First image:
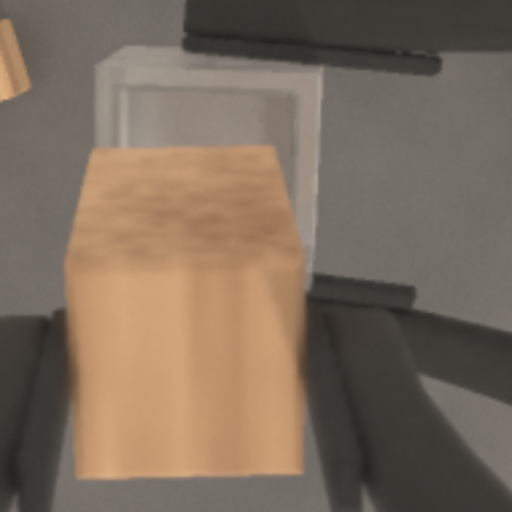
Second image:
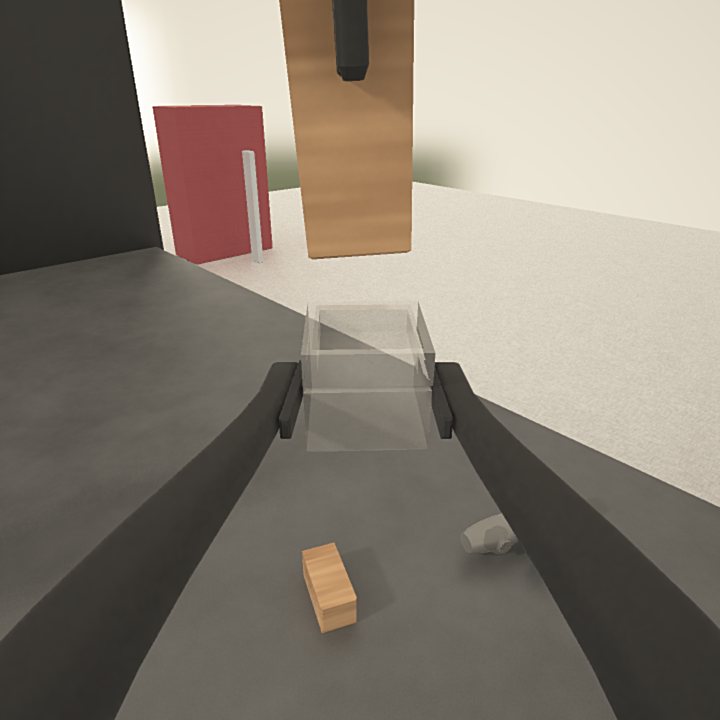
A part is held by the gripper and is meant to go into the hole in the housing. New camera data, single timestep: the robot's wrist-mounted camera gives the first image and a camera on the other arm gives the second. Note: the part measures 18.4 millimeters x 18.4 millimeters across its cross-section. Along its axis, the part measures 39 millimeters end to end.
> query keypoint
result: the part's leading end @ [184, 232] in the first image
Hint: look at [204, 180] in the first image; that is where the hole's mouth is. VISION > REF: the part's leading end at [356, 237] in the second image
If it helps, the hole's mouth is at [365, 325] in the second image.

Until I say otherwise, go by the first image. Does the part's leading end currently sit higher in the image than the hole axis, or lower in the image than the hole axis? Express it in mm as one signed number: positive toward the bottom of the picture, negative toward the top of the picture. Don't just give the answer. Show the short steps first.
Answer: Tip at [184, 232], hole at [204, 180]
Gap along the axis ≈ 18.6 mm
Pushed straight in, it lands at [202, 196]
Its miss has a component of 15.4 px toward the bottom of the picture
Scale that way ≈ 8.49 px/mm
Offset = 15.4 / 8.49 = 1.8 mm
Answer: 1.8
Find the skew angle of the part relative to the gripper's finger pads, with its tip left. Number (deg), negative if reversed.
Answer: 0
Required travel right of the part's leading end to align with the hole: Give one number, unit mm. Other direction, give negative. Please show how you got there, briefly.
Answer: Tip at [184, 232], hole at [204, 180]
Gap along the axis ≈ 18.6 mm
Pushed straight in, it lands at [202, 196]
Its miss has a component of 1.1 px left
Scale that way ≈ 8.58 px/mm
Offset = 1.1 / 8.58 = 0.1 mm
Answer: 0.1
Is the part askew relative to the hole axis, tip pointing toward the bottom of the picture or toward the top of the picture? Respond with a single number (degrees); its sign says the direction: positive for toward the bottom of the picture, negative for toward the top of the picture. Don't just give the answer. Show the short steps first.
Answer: Tip at [184, 232]
30 mm back along its center line: [186, 332]
If it were straight, that would be at [143, 313]
The difference has a component of 18.9 px toward the bottom of the picture
At about 11.39 px/mm, that's 18.9 / 11.39 = 1.7 mm
Its back end leans asin(1.7 / 30) = 3° that way, so its tip points toward the top of the picture
Answer: -3
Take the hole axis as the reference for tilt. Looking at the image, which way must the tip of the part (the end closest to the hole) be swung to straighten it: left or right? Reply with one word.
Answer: right
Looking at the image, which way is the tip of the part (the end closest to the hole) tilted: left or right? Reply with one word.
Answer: left
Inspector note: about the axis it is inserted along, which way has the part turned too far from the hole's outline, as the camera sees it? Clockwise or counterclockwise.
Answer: counterclockwise
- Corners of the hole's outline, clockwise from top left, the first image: [119, 91], [293, 97], [286, 267], [119, 260]
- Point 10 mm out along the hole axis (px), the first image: [194, 198]
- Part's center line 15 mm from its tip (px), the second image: [352, 156]
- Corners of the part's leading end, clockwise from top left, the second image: [313, 223], [395, 218], [406, 252], [312, 259]
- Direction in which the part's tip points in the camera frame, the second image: [0.04, 0.80, 0.60]
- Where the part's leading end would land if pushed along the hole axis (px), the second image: [357, 325]
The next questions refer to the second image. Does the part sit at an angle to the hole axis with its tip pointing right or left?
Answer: Right
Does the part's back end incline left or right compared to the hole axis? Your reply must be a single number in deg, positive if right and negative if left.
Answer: -3
